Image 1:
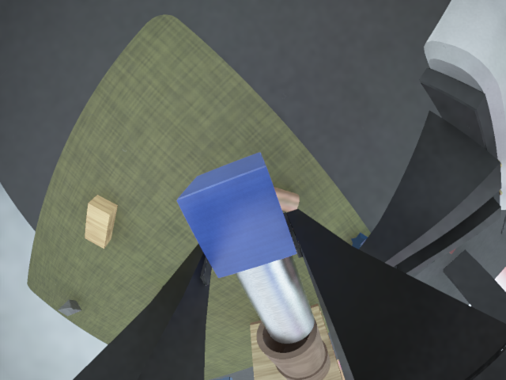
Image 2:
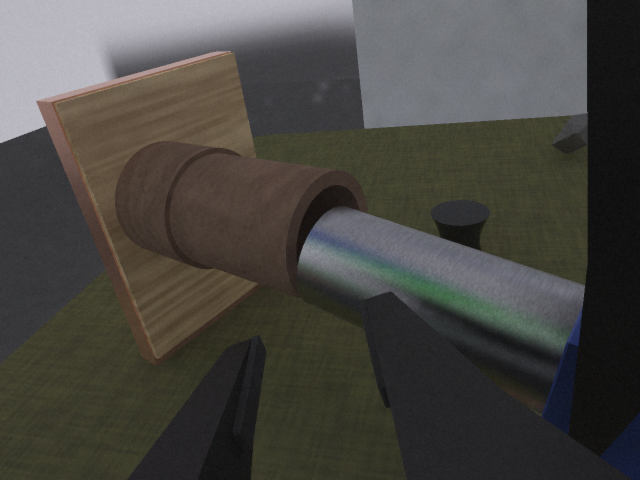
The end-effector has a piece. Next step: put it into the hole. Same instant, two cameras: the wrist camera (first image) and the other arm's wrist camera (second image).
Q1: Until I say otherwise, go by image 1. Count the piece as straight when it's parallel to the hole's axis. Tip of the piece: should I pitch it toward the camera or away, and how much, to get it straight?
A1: Away, 7°
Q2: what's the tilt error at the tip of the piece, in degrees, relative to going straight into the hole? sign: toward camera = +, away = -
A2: +7°
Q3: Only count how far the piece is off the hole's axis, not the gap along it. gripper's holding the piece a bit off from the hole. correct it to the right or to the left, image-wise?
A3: to the left
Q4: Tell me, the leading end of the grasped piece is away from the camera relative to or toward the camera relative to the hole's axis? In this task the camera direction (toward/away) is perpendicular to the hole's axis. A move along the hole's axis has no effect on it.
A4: Away
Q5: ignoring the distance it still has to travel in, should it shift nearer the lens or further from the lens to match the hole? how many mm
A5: nearer the lens, 2.3 mm
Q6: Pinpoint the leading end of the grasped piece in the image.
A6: [291, 323]
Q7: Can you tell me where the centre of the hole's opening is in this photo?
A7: [286, 331]
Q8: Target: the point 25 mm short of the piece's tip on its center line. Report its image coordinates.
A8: [280, 301]
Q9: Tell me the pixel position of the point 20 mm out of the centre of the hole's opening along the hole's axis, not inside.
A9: [278, 317]
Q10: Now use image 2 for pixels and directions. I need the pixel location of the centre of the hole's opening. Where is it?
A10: [331, 237]
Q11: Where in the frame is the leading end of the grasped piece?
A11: [329, 255]
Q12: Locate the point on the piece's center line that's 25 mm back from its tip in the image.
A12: [401, 284]
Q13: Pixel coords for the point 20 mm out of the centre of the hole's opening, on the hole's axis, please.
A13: [386, 251]
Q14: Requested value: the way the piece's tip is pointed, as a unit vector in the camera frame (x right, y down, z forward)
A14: [-0.80, -0.31, 0.51]
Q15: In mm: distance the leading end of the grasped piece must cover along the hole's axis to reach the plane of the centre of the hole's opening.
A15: 2.2 mm
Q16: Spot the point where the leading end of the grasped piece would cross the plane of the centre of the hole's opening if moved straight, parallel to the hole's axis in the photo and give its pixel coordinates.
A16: [323, 254]
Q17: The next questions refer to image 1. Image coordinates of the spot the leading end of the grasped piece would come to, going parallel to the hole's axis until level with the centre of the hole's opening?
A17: [291, 325]
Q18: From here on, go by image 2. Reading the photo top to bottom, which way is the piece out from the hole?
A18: Toward the bottom
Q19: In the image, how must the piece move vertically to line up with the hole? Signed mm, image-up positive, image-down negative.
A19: +5.5 mm
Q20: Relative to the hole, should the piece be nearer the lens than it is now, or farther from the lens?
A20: Farther
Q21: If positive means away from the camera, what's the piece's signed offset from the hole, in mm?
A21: -1.6 mm
